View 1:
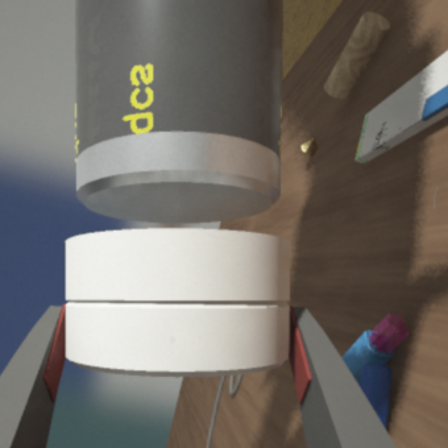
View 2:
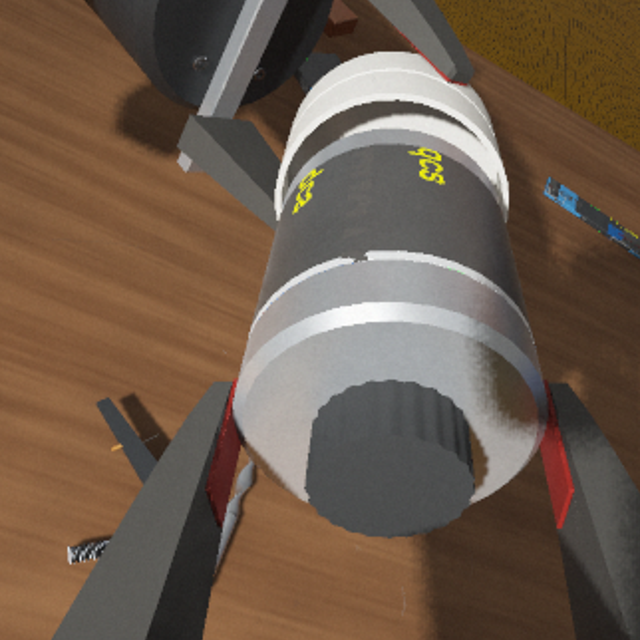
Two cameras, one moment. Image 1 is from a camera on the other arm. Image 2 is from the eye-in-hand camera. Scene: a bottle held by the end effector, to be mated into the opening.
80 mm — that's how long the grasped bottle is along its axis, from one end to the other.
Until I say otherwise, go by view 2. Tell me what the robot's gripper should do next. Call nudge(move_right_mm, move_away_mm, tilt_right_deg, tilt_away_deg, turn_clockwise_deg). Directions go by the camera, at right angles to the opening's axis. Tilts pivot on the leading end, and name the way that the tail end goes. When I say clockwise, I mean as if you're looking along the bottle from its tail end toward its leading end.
nudge(0.0, 0.0, 0, 0, 0)
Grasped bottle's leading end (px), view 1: (178, 207)
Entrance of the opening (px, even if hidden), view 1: (177, 246)
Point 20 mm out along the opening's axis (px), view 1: (178, 175)
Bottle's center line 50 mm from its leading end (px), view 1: (178, 25)
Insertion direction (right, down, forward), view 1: [0.00, 1.00, 0.04]
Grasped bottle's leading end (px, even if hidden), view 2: (391, 235)
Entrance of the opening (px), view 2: (392, 213)
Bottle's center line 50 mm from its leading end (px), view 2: (390, 367)
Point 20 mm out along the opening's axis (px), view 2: (391, 254)
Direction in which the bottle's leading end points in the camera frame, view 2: [0.00, -0.70, 0.71]
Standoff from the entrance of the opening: 11 mm
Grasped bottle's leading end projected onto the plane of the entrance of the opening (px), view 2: (392, 213)
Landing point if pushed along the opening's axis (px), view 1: (177, 246)
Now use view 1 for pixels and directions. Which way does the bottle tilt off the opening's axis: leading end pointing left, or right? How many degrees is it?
0°
